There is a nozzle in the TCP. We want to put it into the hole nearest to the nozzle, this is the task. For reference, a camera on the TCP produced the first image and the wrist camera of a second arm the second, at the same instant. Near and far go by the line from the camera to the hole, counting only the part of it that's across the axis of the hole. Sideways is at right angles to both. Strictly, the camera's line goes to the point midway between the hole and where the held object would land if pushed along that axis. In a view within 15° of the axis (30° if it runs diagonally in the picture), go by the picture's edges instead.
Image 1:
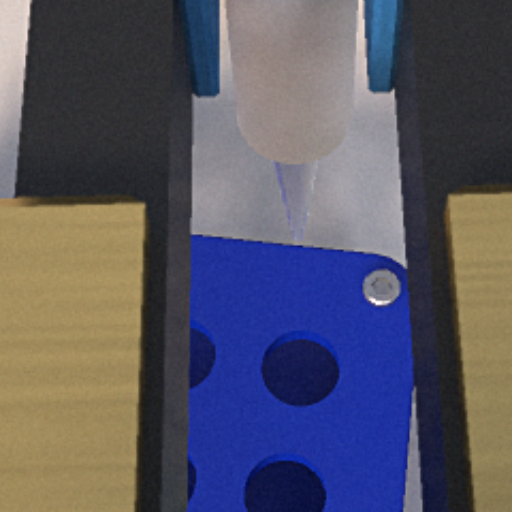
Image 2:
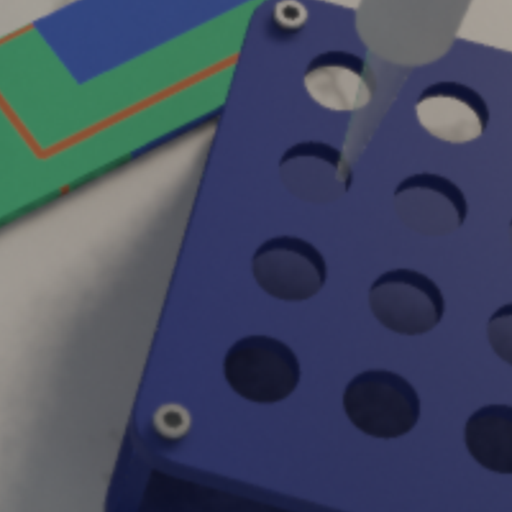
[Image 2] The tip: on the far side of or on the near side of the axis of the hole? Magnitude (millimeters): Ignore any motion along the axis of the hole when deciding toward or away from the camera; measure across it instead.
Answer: 1 mm to the far side
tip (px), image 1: (297, 235)
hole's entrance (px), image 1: (300, 367)
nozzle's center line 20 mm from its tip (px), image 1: (295, 149)
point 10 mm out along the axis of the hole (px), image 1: (300, 342)
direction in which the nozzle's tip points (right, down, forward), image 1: [0.00, 0.49, 0.87]
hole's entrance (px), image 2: (261, 368)
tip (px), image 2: (341, 177)
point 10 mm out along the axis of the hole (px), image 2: (277, 332)
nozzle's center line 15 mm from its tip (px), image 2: (374, 97)
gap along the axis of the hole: 45 mm
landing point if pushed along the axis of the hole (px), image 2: (261, 364)
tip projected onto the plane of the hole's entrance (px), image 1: (301, 372)
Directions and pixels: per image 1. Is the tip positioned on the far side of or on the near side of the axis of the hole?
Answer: near side
